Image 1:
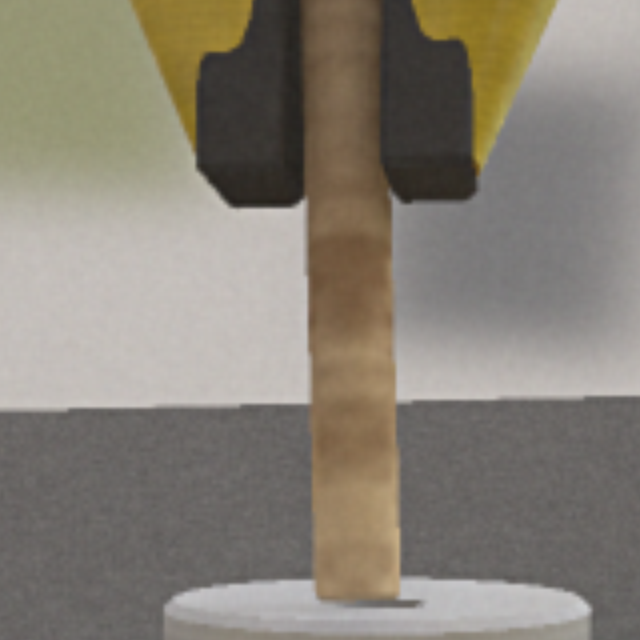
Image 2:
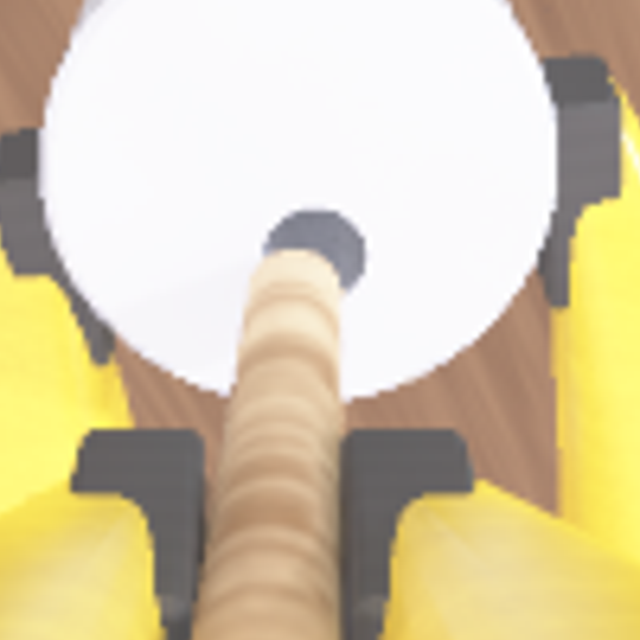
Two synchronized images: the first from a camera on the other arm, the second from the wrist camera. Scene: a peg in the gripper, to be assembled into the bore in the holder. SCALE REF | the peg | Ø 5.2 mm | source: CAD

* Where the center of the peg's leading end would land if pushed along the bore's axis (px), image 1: (357, 606)
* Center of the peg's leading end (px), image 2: (294, 292)
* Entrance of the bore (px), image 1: (380, 603)
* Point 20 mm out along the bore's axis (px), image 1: (380, 274)
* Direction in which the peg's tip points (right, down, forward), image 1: [0.02, 1.00, 0.02]
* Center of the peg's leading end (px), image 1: (357, 600)
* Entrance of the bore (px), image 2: (314, 256)
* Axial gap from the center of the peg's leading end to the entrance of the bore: 0.4 mm
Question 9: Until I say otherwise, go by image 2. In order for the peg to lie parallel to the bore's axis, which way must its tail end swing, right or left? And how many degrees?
2° right
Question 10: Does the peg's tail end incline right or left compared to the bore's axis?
Left
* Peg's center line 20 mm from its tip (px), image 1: (349, 269)
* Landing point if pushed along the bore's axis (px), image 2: (294, 289)
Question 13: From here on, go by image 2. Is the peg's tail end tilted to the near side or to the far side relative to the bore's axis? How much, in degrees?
5° to the near side
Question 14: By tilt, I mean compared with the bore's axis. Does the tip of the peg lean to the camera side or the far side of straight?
It leans to the far side, by 5°.
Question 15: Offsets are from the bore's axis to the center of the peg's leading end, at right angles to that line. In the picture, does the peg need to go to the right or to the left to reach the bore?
It needs to go to the right.
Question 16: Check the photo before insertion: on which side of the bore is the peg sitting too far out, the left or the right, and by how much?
The left, 1.2 mm
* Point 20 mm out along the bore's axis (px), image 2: (324, 432)
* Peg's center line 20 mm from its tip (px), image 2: (282, 437)
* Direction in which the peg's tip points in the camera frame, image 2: [0.03, -0.27, 0.96]
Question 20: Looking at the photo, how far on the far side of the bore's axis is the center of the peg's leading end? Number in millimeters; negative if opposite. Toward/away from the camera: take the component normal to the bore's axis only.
1.9
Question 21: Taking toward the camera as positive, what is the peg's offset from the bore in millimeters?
-1.9 mm
